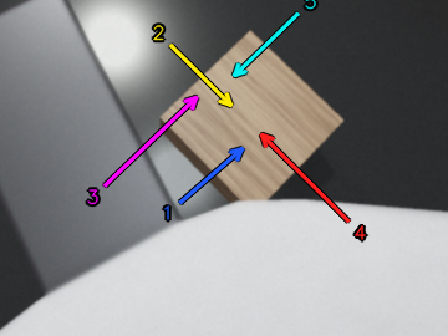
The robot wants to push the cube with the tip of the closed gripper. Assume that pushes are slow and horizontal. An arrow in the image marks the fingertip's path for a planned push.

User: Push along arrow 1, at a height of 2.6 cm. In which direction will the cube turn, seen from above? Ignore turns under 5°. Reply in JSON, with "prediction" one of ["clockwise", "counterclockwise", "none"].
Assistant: {"prediction": "counterclockwise"}
